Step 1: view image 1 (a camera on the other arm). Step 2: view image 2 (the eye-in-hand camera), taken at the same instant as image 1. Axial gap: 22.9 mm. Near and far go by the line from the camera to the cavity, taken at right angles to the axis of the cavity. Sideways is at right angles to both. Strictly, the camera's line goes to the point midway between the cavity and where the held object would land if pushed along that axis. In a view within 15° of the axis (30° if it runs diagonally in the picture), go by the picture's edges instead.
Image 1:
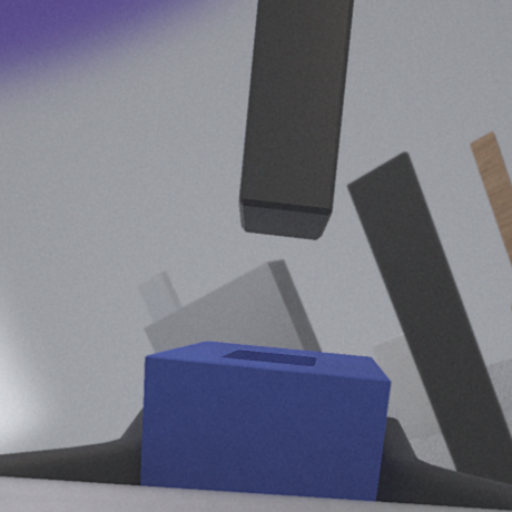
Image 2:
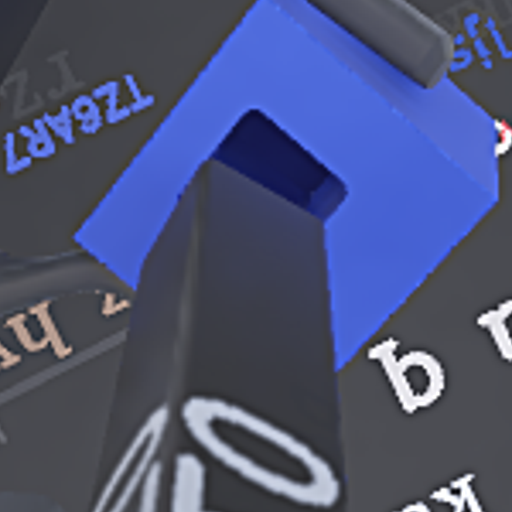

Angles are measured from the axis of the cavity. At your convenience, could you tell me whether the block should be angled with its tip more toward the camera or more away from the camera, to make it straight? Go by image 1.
Away

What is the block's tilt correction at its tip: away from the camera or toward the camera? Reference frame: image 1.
The tip needs 9° away from the camera.

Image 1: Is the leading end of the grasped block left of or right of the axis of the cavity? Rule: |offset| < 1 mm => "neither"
neither

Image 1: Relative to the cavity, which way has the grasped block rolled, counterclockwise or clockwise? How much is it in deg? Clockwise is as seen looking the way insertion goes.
8° counterclockwise

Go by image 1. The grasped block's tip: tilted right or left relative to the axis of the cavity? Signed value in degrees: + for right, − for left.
-1

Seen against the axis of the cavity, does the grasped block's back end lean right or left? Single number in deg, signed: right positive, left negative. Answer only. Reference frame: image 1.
1
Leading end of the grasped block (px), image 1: (283, 224)
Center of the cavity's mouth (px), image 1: (272, 357)
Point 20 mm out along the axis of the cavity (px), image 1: (282, 242)
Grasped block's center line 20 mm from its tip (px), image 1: (294, 105)
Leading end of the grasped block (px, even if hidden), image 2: (232, 246)
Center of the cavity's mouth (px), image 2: (261, 197)
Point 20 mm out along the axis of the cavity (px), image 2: (236, 239)
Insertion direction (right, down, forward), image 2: [0.17, -0.42, 0.89]
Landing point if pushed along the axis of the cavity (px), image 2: (261, 196)
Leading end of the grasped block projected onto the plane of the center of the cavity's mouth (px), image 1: (272, 357)

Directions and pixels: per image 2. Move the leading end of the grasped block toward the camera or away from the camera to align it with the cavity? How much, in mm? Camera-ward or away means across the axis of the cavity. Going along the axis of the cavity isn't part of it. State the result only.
0.1 mm away
